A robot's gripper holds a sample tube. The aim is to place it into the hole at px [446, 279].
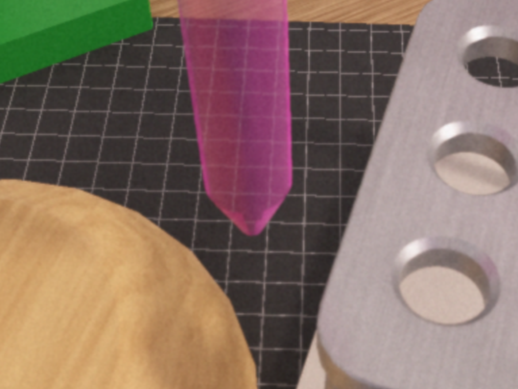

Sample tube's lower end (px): (252, 227)
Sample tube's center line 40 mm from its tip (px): (235, 31)
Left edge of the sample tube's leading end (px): (242, 226)
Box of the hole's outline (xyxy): [400, 243, 491, 318]
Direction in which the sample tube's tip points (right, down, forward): [0.01, 0.58, 0.82]
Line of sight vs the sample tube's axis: 38 deg
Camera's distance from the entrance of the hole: 14.5 cm
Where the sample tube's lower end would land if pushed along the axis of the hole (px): (252, 233)
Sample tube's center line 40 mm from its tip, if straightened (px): (245, 31)
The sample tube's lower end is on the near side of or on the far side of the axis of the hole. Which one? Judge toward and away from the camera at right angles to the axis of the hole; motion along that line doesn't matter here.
Far side
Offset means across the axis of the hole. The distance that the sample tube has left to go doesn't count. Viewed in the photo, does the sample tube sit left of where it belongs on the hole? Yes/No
Yes
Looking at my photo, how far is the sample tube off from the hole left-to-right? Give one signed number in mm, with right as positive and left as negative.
-31.2 mm
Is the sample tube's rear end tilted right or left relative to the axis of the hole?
Left
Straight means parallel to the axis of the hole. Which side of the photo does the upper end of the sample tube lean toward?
The left.
